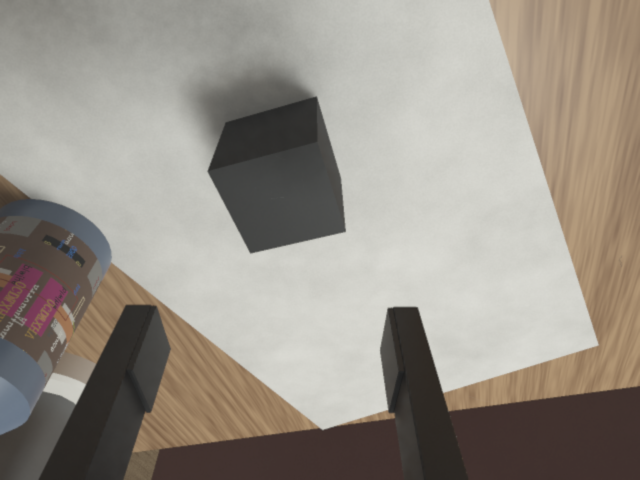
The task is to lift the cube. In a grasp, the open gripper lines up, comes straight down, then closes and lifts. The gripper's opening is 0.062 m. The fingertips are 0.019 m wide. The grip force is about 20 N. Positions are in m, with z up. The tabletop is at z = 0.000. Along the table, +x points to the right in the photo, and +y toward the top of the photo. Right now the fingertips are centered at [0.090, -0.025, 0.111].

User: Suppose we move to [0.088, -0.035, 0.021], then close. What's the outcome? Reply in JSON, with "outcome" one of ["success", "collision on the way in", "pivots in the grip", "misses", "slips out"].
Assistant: {"outcome": "success"}
